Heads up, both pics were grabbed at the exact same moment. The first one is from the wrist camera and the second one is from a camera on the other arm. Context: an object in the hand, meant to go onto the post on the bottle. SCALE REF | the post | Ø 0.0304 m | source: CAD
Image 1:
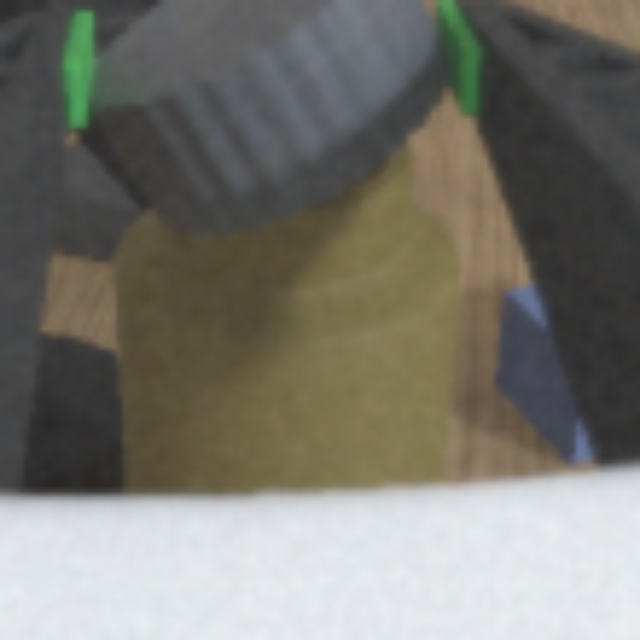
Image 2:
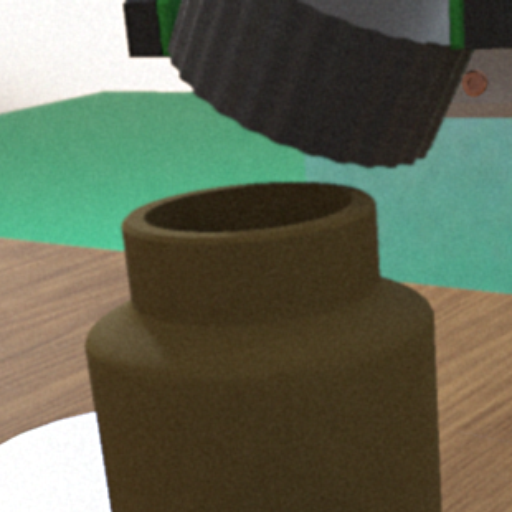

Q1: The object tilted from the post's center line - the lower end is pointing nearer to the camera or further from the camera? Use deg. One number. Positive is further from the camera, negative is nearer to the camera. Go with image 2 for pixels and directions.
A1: 16
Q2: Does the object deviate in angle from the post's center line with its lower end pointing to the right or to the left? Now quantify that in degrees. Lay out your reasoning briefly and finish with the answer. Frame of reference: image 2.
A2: Lower end at (302, 94)
10 mm back along its center line: (330, 19)
If it were straight, that would be at (296, 10)
The difference has a component of 32.6 px to the right
At about 8.19 px/mm, that's 32.6 / 8.19 = 4.0 mm
Its upper end leans asin(4.0 / 10) = 24° that way, so its lower end points to the left
Answer: left, 24°
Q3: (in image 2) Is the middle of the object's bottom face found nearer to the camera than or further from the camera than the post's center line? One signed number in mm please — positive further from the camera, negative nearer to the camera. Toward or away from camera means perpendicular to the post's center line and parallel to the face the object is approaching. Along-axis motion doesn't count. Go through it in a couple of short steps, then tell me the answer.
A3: Image 2: lower end at (302, 94), post at (248, 207)
Image 1: lower end at (303, 132), post at (288, 151)
Let g be the gap along the axis, d the offset away from image 2's camera, and s the offset to the right in image 2
s ≈ 7.8 mm
In image 2 it looks 13.2 mm out along the axis: 0.98 g + 0.2 d - 0.01 s = 13.2
In image 1 it looks 2.0 mm out along the axis: 0.9 g - 0.36 d - 0.23 s = 2.0
Solving: g = 10.4 mm, d = 15.5 mm
Answer: 15.5
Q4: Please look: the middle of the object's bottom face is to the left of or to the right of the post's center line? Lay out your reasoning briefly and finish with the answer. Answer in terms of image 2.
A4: Lower end at (302, 94), post at (248, 207)
Gap along the axis ≈ 10.4 mm
Pushed straight on, it lands at (308, 177)
Its miss has a component of 62.8 px to the right
Scale that way ≈ 8.07 px/mm
Offset = 62.8 / 8.07 = 7.8 mm
Answer: right
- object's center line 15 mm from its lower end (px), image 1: (234, 14)
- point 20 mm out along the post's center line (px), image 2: (231, 29)
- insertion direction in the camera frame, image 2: [0.08, 0.91, 0.41]
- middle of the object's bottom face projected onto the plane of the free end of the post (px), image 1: (302, 218)
